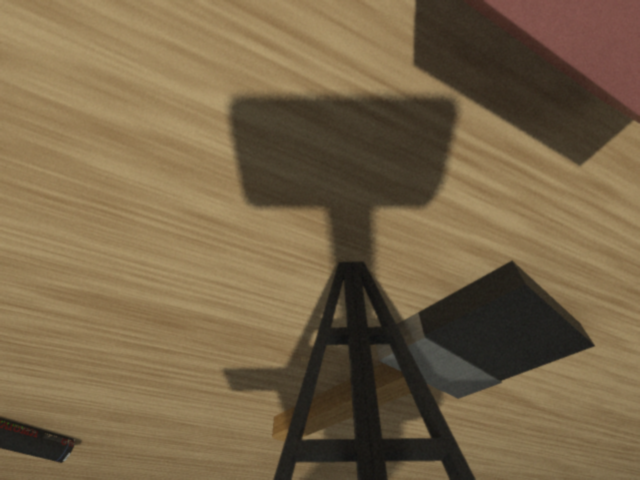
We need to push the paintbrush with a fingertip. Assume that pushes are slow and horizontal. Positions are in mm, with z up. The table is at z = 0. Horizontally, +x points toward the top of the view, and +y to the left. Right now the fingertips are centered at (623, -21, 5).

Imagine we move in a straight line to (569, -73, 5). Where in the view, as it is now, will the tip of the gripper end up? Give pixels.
(453, 342)

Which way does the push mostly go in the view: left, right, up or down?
right

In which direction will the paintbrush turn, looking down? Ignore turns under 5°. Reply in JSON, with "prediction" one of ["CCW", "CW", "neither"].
{"prediction": "CW"}

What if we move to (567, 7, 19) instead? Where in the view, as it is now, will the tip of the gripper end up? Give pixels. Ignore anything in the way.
(282, 372)
